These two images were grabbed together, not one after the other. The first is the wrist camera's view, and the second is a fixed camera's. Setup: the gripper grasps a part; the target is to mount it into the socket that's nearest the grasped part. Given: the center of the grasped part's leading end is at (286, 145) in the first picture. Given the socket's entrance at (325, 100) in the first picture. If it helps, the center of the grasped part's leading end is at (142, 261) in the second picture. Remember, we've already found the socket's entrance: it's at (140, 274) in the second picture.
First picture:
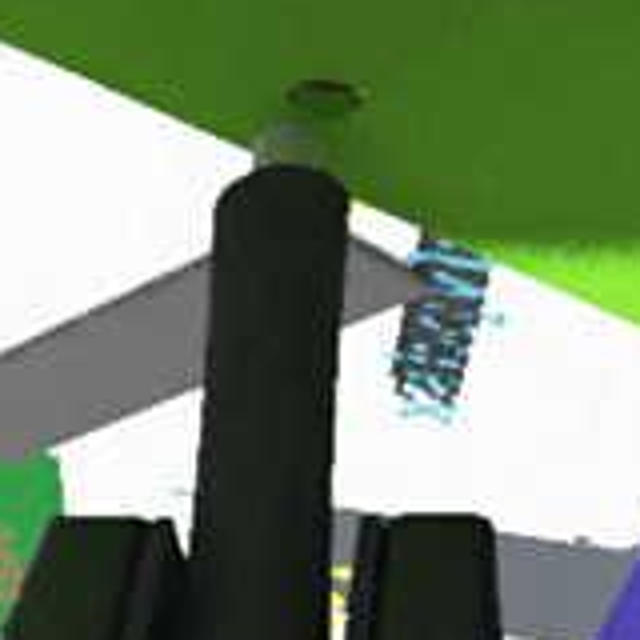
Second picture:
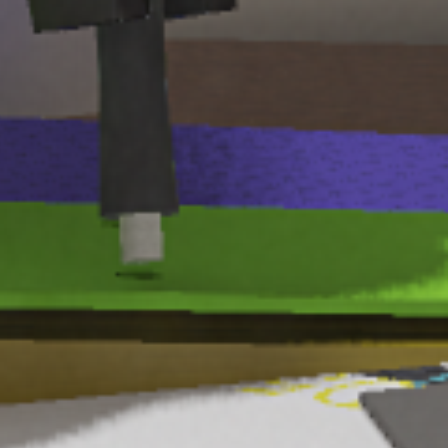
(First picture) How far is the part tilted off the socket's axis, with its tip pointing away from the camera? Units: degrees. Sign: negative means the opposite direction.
14.3
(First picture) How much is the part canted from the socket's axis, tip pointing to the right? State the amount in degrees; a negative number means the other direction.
-5.1
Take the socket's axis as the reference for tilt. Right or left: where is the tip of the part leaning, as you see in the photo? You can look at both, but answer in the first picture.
left
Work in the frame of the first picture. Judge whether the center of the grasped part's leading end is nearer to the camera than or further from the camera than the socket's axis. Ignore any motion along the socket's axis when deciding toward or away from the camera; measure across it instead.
further
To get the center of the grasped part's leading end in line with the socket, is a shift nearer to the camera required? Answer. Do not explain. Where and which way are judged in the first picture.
yes
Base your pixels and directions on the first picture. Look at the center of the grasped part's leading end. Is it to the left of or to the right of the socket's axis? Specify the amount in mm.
2.2 mm left
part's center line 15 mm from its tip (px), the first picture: (273, 346)
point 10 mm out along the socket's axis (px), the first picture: (303, 243)
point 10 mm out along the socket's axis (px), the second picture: (143, 190)
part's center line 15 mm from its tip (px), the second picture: (135, 132)
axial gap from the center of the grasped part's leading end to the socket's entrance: 2.2 mm
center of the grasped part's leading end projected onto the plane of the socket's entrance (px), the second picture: (141, 280)
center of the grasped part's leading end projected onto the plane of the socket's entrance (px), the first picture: (291, 115)
